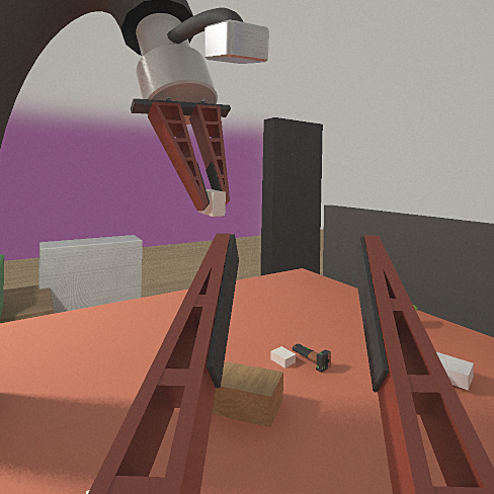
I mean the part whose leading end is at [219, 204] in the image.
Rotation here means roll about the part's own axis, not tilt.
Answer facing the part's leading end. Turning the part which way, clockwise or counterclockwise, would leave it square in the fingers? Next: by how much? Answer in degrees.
5° counterclockwise

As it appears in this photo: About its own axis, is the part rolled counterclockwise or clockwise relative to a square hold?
Clockwise

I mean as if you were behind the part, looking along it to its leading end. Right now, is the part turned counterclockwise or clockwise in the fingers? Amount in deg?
5° counterclockwise
